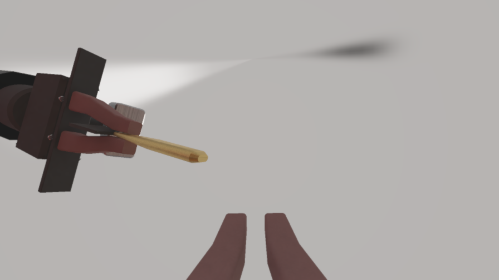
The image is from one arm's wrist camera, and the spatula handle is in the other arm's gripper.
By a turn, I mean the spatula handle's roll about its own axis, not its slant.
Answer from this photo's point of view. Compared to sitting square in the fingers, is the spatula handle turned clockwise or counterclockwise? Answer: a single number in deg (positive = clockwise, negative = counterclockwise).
-7
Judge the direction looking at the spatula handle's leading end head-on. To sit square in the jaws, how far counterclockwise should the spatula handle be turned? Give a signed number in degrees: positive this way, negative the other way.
-7
